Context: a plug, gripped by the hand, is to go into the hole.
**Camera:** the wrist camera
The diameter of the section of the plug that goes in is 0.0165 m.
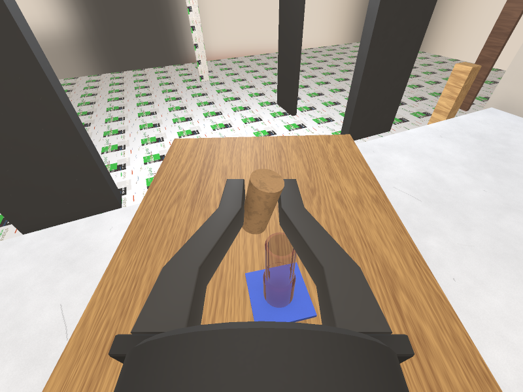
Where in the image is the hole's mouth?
(281, 244)

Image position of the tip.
(253, 223)

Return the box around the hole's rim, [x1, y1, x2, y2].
[267, 234, 294, 255]

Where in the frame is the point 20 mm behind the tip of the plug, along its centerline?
(260, 200)

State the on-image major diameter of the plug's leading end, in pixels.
26

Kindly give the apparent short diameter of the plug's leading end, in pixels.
20

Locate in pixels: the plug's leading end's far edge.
(254, 213)

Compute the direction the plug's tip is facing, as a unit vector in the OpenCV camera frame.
[-0.22, 0.69, 0.69]

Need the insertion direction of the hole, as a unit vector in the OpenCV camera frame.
[0.02, 0.74, 0.67]

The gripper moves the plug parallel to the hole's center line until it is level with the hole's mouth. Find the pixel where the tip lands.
(254, 242)

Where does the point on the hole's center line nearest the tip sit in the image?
(282, 225)

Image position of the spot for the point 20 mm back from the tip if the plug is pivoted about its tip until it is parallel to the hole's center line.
(252, 198)

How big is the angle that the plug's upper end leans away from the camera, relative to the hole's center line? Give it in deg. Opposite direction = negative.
-3

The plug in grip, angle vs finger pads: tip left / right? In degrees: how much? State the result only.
13° left

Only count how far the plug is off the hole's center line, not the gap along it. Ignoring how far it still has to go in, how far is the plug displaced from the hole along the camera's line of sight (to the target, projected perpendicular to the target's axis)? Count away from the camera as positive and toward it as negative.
+1.7 mm

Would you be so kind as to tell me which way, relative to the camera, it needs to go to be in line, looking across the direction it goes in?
Toward the camera

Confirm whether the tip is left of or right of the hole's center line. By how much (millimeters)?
16.8 mm left

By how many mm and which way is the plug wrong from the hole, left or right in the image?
16.8 mm left
